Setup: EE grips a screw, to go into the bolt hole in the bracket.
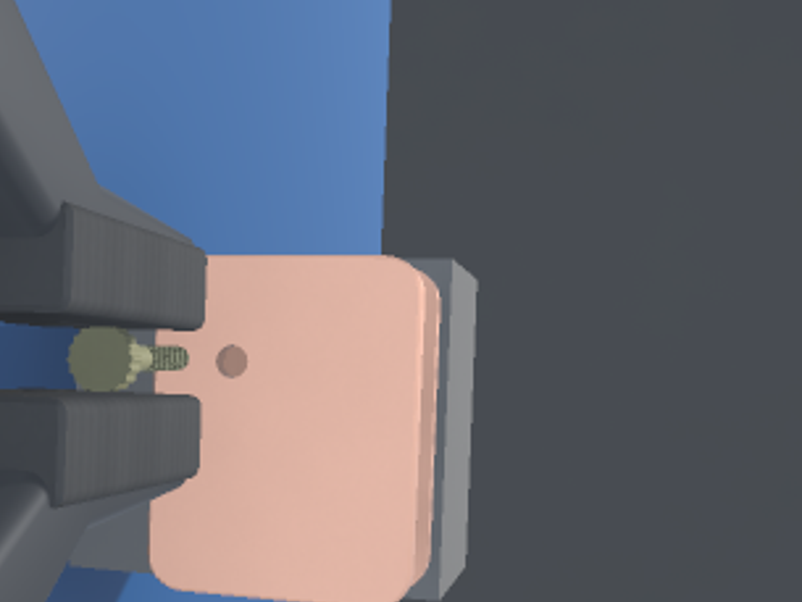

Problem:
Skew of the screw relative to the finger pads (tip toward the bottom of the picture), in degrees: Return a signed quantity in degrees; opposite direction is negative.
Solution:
-1

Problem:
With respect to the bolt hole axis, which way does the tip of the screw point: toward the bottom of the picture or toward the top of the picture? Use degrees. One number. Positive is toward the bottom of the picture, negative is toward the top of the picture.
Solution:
-1

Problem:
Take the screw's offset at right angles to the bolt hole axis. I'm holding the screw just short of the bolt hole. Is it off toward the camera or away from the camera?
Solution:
It's off away from the camera.

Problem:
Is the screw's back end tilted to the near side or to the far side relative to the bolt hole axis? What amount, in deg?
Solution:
0°
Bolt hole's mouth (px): [231, 361]
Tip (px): [178, 358]
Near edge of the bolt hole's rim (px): [247, 362]
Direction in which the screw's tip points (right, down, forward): [0.31, -0.02, 0.95]
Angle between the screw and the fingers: 1°
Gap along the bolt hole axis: 11 mm
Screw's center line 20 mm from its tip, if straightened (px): [114, 354]
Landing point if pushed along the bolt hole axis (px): [207, 360]
